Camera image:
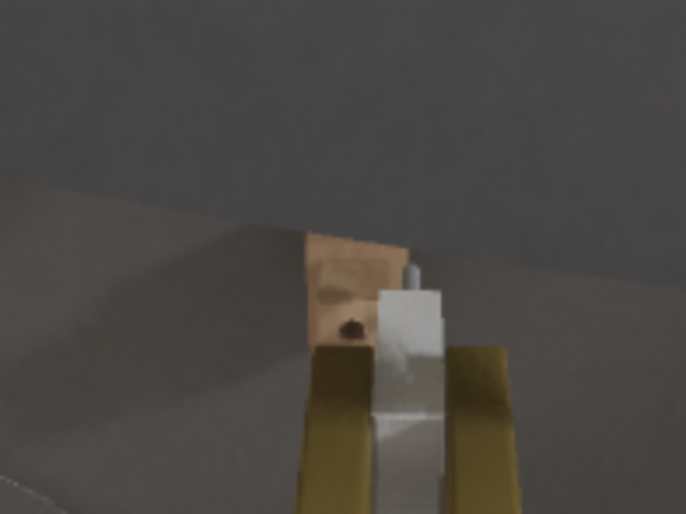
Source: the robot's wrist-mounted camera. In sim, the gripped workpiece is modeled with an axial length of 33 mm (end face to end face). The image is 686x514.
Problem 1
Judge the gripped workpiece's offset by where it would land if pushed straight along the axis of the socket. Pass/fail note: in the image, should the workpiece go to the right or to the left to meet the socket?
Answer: To the left
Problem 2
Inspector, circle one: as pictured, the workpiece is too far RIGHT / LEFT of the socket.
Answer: Right
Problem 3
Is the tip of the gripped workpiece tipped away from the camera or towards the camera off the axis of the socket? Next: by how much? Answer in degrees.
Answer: 0°
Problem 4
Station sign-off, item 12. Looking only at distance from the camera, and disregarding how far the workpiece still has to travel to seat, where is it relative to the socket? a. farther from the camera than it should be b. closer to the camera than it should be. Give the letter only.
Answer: b
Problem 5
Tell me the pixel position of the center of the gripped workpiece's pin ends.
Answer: (410, 292)
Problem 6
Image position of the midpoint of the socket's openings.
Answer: (352, 351)
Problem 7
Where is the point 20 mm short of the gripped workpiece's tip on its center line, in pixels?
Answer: (408, 391)
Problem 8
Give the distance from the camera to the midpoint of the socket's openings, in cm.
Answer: 13.7 cm
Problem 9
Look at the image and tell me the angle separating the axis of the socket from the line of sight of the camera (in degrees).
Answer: 31
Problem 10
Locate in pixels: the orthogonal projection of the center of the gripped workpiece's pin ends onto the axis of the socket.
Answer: (352, 358)
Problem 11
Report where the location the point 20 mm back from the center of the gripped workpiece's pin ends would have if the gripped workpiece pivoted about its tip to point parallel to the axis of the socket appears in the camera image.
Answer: (408, 391)
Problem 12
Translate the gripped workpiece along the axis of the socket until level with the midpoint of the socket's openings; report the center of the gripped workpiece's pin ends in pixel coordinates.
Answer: (410, 286)
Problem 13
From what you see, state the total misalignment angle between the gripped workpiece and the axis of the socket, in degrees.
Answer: 0
